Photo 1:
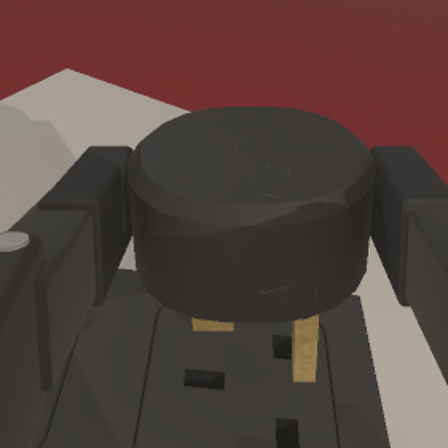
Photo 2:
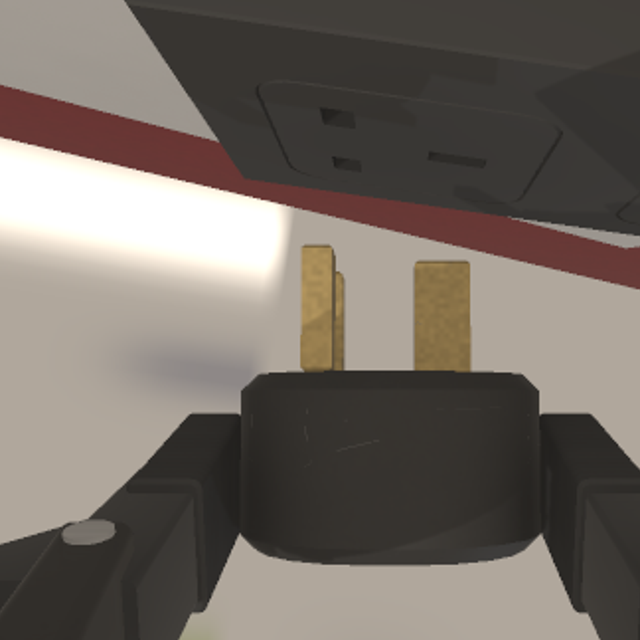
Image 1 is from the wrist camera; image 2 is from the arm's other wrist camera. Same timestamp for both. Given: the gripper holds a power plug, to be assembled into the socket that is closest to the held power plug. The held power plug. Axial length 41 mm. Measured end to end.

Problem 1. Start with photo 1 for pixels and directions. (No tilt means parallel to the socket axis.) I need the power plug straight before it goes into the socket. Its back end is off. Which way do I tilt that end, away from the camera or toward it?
Away from the camera.
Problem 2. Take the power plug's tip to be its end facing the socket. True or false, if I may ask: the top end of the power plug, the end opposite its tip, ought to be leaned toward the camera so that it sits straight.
False
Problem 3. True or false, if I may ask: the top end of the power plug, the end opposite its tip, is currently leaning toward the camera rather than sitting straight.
True
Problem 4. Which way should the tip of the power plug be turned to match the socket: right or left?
Left
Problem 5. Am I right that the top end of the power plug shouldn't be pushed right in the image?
No
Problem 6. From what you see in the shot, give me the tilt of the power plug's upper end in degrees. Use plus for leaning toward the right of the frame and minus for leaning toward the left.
-8°
